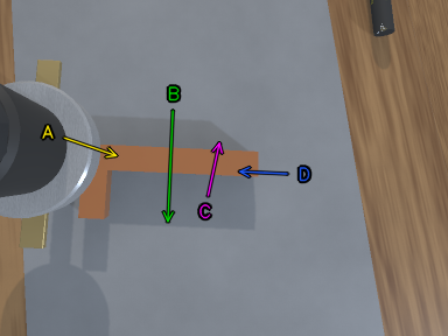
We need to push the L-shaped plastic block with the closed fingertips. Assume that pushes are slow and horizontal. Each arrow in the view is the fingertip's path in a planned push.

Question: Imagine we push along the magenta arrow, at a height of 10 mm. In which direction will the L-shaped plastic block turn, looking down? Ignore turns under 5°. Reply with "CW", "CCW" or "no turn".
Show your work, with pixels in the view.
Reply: The push goes from [208, 195] to [219, 143].
In the view, it goes mostly up.
The center of mass is at [154, 167].
The push's line passes right of the center of mass.
Pushing up, right of the center of mass, turns it counterclockwise.
Answer: CCW
